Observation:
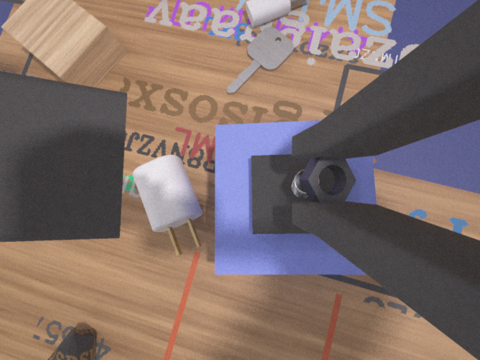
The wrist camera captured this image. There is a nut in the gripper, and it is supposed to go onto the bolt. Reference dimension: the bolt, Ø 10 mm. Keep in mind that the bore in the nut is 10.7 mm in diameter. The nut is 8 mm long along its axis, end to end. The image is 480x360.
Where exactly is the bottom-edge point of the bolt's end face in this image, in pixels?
(307, 193)
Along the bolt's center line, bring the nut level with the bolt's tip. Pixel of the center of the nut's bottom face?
(320, 181)
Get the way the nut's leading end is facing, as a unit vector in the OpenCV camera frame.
[-0.20, 0.00, 0.98]
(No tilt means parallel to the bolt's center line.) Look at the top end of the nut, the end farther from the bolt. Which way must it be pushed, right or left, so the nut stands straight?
Left
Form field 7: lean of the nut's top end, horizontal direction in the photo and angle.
Right, 17°
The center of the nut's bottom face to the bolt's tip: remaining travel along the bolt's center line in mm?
Unclear when looking along the axis: roughly 1 to 15 mm. A side view would settle it.
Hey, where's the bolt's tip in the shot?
(306, 181)
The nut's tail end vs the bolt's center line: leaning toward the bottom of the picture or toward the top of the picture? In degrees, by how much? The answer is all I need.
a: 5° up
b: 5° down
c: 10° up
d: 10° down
d
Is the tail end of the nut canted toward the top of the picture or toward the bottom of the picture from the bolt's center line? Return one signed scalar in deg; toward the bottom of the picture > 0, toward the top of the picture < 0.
10
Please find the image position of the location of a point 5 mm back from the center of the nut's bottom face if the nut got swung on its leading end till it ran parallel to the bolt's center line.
(323, 177)
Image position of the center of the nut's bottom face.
(321, 179)
